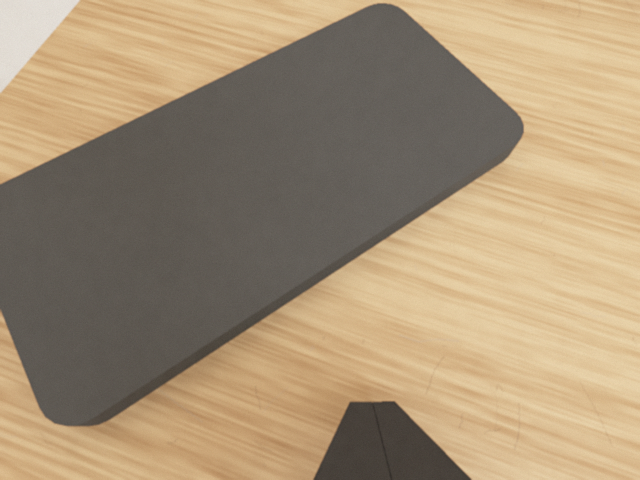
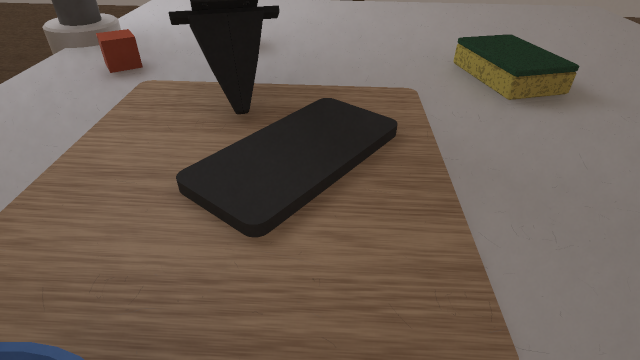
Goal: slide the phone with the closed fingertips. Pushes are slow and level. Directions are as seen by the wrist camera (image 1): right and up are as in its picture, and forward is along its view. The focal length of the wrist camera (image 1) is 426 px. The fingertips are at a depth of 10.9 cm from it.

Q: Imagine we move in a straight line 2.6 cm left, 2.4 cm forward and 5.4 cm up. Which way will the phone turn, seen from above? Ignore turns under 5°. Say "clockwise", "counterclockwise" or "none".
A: none
